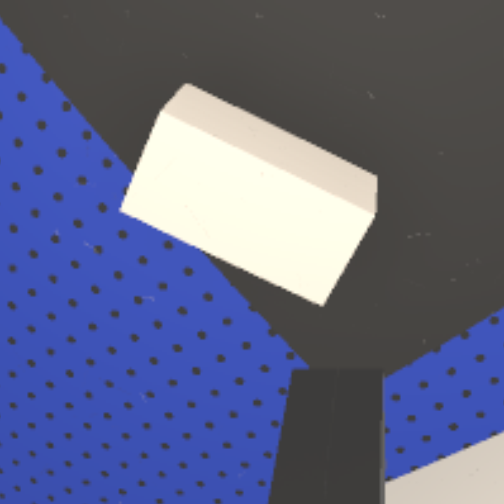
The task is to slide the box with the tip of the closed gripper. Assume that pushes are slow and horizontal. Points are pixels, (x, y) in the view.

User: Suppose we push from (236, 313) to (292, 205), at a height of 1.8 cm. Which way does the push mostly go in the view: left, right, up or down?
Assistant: up

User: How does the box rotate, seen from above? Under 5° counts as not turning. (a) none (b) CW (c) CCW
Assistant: c
